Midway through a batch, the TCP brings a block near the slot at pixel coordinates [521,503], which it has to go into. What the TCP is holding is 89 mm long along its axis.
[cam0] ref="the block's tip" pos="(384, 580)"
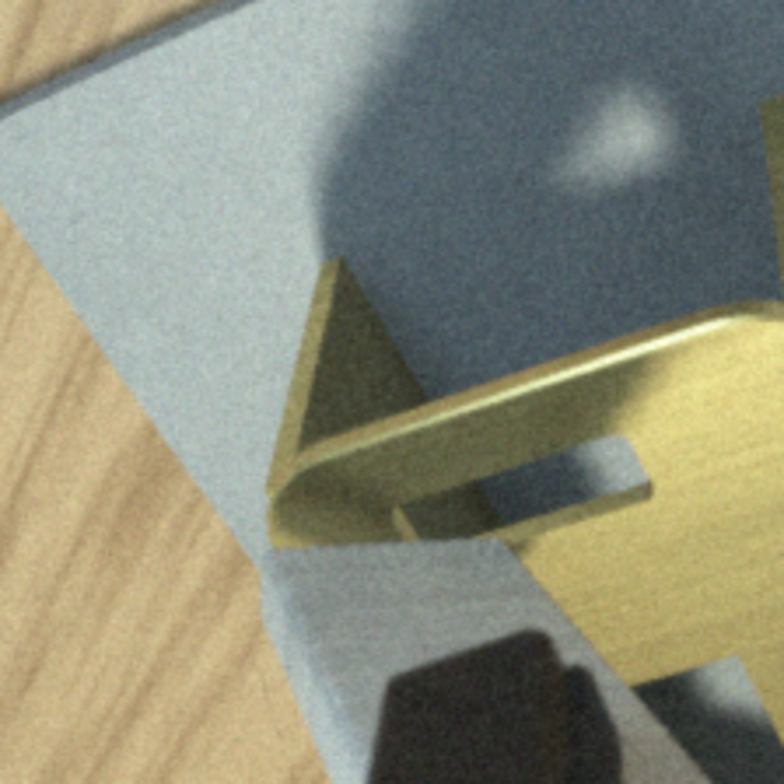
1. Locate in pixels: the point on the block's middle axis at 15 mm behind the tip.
(417, 633)
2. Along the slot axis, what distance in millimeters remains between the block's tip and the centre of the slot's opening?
5.1 mm
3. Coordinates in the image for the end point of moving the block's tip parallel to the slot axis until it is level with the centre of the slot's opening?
(389, 548)
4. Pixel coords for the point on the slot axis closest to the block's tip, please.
(518, 535)
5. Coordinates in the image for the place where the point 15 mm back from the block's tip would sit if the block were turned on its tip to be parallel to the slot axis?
(368, 684)
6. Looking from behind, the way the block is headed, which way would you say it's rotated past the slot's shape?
Clockwise.
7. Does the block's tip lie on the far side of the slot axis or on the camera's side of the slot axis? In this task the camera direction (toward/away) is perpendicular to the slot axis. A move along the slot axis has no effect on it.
far side
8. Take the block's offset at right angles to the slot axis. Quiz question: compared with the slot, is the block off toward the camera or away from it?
Away from it
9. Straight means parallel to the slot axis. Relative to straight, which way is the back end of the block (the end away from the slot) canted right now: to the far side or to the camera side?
Camera side
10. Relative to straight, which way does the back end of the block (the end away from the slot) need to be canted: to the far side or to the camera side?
Far side
